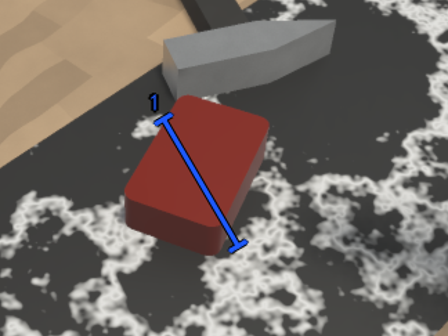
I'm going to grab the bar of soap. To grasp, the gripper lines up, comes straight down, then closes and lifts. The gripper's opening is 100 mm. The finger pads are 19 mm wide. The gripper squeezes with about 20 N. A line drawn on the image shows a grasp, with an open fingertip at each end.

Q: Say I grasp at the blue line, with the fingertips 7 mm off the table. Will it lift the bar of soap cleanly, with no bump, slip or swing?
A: Yes
